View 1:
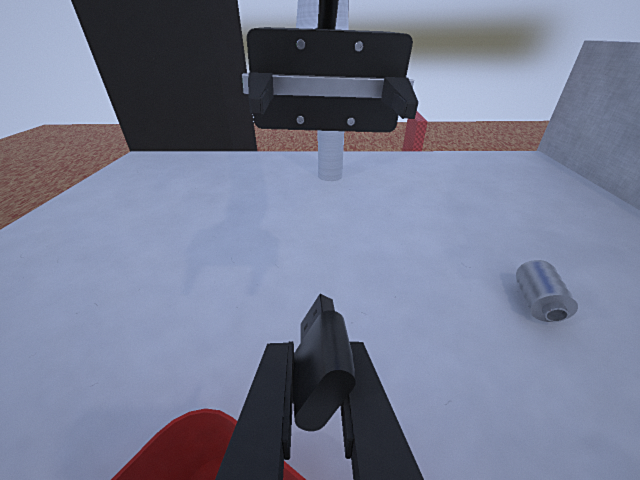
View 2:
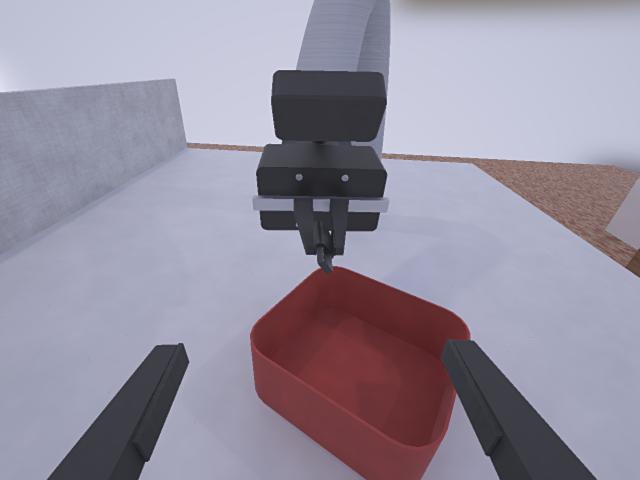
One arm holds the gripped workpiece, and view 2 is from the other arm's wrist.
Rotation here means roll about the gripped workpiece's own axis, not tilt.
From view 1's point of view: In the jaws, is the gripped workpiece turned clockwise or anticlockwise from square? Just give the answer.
Clockwise

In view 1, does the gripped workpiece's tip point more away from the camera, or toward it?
Away
